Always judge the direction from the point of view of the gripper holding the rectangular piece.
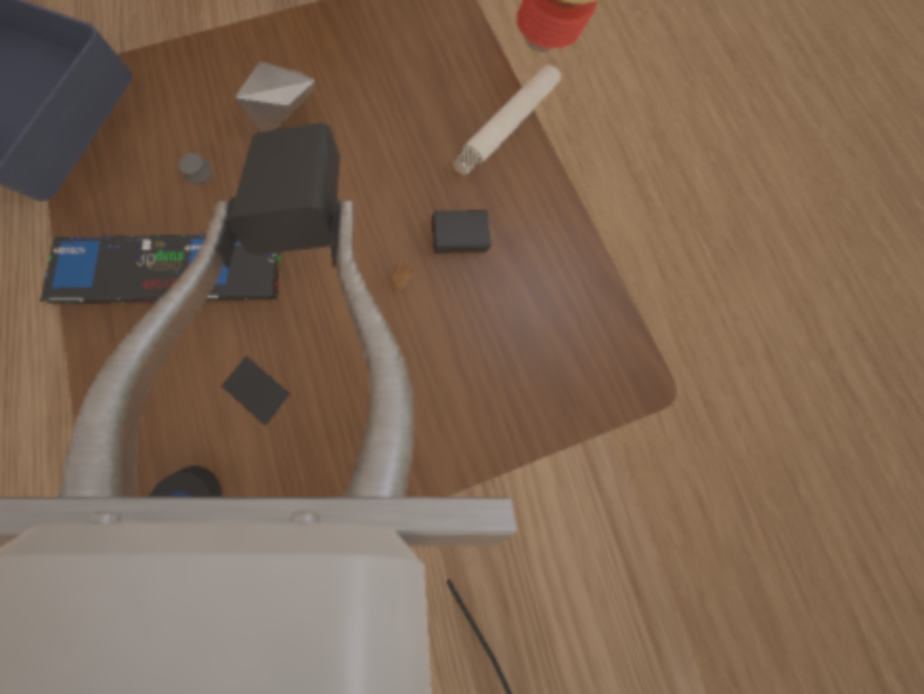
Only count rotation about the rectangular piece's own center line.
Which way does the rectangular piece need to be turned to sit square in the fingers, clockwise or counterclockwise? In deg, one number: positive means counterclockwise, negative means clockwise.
-11
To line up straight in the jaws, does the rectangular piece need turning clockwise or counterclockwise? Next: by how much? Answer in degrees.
11 degrees clockwise
